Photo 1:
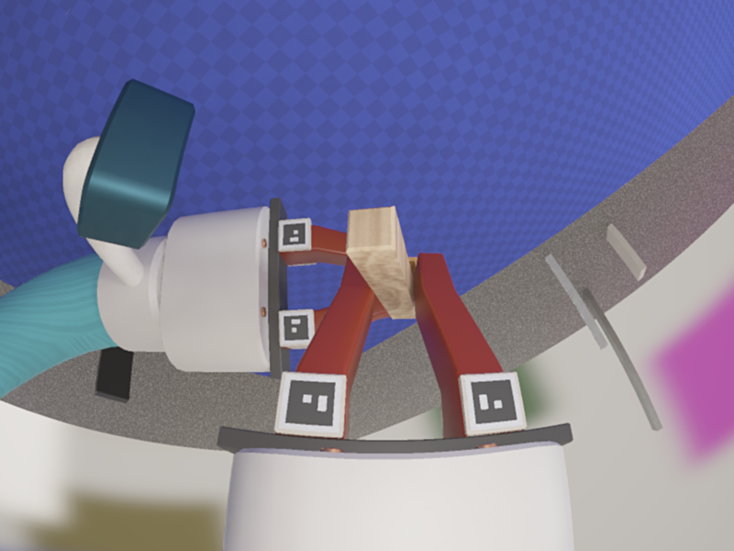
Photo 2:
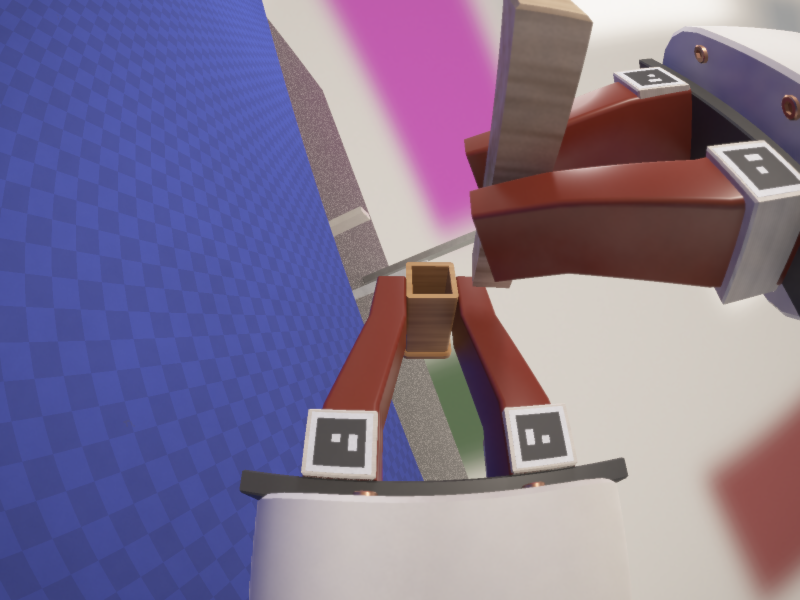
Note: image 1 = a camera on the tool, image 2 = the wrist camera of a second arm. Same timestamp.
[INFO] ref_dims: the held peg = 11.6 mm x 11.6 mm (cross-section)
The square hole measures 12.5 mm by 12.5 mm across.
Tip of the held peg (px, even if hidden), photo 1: (405, 306)
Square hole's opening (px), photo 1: (404, 273)
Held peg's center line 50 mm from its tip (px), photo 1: (389, 271)
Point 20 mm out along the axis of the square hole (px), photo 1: (410, 260)
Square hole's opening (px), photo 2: (431, 279)
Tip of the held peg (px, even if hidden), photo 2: (490, 272)
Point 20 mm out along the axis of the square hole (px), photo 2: (435, 230)
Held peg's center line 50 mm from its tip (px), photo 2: (521, 145)
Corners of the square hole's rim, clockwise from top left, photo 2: (411, 265), (448, 265), (452, 293), (412, 293)
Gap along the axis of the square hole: 5.6 mm
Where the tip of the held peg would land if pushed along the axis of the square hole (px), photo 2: (486, 284)
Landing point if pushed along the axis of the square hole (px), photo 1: (403, 309)

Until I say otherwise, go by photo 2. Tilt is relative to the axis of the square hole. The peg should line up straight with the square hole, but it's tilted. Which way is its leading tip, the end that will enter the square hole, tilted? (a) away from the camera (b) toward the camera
a

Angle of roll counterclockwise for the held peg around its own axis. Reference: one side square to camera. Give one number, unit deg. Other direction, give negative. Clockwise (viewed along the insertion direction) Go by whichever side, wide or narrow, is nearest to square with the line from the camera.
15

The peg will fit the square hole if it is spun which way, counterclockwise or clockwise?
counterclockwise

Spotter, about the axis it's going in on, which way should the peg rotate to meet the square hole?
Counterclockwise

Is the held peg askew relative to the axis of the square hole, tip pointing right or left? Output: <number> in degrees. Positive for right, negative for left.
1

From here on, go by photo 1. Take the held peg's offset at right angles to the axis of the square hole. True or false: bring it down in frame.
False

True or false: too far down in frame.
True
